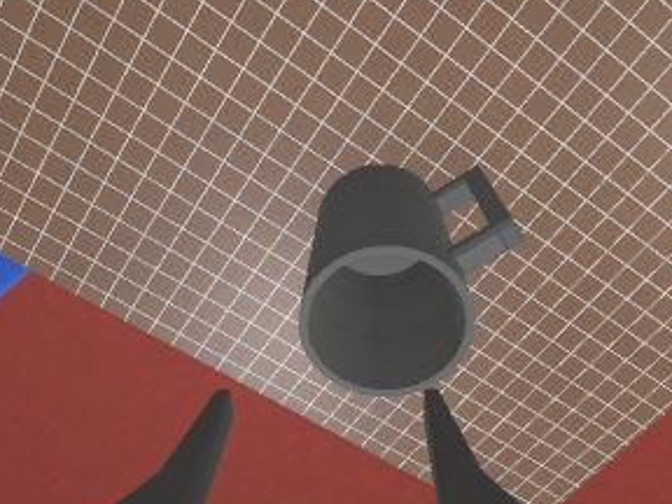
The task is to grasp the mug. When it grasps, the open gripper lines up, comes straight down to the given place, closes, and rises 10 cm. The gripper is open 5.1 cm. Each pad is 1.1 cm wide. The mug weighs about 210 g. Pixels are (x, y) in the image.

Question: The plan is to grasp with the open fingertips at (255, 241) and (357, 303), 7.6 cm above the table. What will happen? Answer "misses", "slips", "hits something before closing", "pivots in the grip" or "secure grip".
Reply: secure grip
